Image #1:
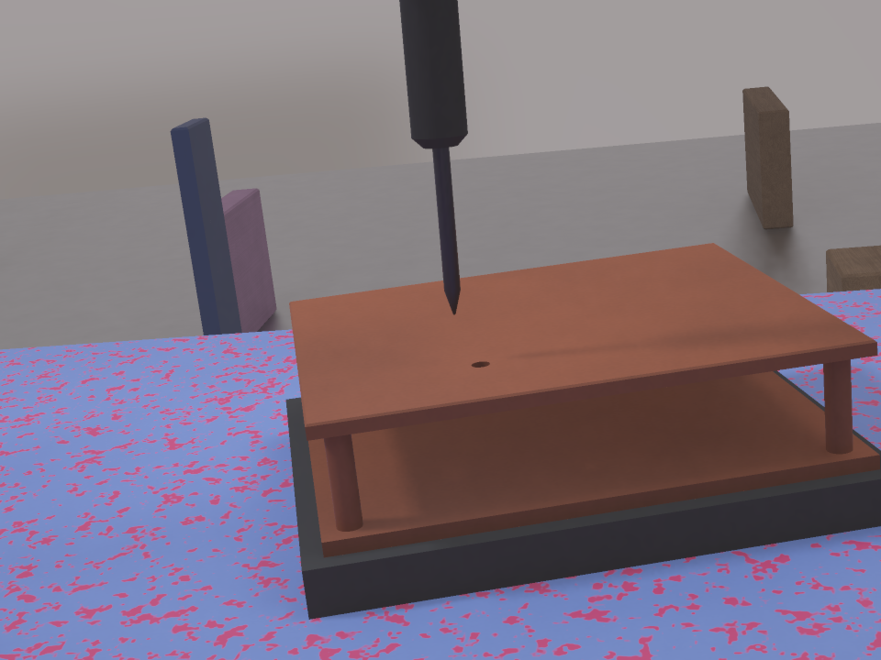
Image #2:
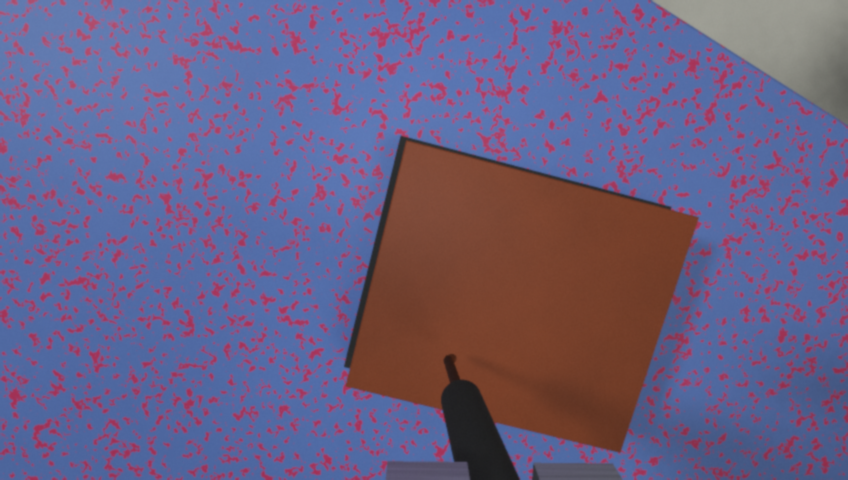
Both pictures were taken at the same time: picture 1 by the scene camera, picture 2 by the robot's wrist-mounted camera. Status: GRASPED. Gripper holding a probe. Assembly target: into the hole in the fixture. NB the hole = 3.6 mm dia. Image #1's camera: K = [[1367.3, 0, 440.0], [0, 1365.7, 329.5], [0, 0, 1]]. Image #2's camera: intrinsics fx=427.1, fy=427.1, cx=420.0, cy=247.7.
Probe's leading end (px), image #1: (454, 314)

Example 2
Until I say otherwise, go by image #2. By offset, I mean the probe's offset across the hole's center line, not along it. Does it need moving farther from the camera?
Yes.

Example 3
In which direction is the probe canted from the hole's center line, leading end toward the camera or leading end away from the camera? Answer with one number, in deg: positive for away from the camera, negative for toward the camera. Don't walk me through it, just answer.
2

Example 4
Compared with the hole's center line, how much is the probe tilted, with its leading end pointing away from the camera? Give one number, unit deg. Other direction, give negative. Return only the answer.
2

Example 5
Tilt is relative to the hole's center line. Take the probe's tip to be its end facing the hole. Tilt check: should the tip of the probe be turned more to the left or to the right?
right
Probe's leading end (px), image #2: (446, 355)
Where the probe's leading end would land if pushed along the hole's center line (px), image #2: (444, 346)
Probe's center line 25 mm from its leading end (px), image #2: (456, 385)
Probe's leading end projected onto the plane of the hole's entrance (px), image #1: (459, 361)
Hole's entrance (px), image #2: (451, 358)
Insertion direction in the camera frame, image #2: [0.00, -0.12, 0.99]
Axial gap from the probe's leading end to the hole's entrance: 9.5 mm
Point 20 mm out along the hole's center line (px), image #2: (456, 382)
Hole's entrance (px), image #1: (480, 364)

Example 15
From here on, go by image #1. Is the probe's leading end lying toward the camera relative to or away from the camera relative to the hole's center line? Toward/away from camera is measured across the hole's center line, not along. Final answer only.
Away

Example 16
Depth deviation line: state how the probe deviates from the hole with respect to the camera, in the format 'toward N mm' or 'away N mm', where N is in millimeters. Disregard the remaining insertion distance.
away 3.5 mm
